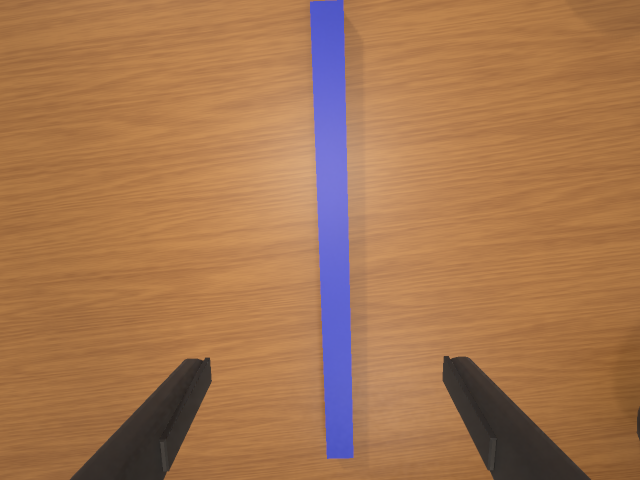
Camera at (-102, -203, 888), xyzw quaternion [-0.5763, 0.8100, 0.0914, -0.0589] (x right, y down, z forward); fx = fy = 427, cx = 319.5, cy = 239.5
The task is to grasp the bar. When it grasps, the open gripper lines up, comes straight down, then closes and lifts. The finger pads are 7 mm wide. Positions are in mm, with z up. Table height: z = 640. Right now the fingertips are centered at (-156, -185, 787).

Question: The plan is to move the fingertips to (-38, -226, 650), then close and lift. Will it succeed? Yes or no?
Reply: Yes

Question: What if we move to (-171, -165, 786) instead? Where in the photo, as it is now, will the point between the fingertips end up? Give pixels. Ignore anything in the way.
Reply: (277, 436)

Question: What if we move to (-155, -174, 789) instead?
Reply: (287, 379)
